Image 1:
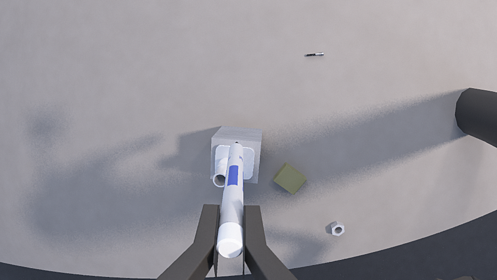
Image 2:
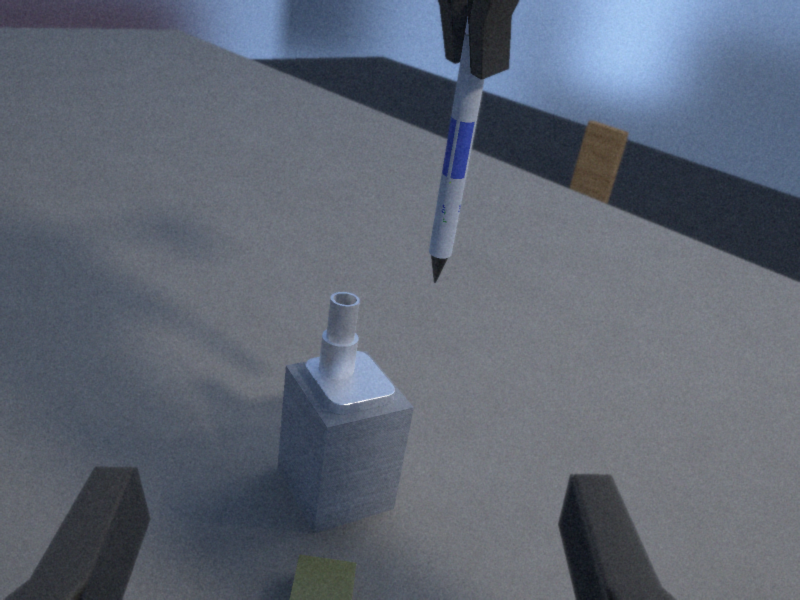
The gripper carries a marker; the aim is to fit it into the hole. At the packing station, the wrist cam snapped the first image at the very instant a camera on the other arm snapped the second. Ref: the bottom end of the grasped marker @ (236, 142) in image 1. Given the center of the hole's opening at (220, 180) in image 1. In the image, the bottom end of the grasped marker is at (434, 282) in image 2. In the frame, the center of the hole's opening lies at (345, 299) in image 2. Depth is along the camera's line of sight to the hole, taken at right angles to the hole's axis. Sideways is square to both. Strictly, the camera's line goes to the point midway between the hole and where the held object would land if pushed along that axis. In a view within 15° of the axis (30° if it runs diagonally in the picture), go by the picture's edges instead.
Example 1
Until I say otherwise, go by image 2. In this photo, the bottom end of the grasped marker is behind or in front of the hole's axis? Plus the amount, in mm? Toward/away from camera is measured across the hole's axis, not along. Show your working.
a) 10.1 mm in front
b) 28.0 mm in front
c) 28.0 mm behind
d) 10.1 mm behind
Image 2: leading end at (434, 282), hole at (345, 299)
Image 1: leading end at (236, 142), hole at (220, 180)
Let g be the gap along the axis, d the offset away from image 2's camera, and s the offset to the right in image 2
s ≈ 42.9 mm
In image 2 it looks 13.8 mm out along the axis: 0.88 g + 0.48 d - 0.03 s = 13.8
In image 1 it looks -0.5 mm across the axis (right is positive): -0.98 d + 0.22 s = -0.5
Solving: g = 11.6 mm, d = 10.1 mm
Answer: d
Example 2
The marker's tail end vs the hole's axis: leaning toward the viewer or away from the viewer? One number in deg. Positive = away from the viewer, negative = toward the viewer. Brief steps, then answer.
If it were straight, the marker would be seen about 64° from end-on
It's seen about 56° from end-on
Its tail end leans 64 - 56 = 8° toward the viewer, so its leading end points away from the viewer
Answer: -8
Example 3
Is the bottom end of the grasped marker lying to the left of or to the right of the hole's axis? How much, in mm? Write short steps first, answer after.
Leading end at (434, 282), hole at (345, 299)
Gap along the axis ≈ 11.9 mm
Pushed straight in, it lands at (430, 302)
Its miss has a component of 85.3 px to the right
Scale that way ≈ 1.99 px/mm
Offset = 85.3 / 1.99 = 42.9 mm
Answer: 42.9 mm right
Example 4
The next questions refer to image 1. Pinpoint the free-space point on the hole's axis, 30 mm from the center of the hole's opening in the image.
(214, 193)
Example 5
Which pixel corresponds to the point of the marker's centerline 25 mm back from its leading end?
(236, 153)
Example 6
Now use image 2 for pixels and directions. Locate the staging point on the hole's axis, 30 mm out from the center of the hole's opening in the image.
(352, 244)
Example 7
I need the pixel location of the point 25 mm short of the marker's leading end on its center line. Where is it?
(442, 239)
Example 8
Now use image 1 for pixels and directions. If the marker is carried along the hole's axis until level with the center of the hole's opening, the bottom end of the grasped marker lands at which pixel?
(238, 139)
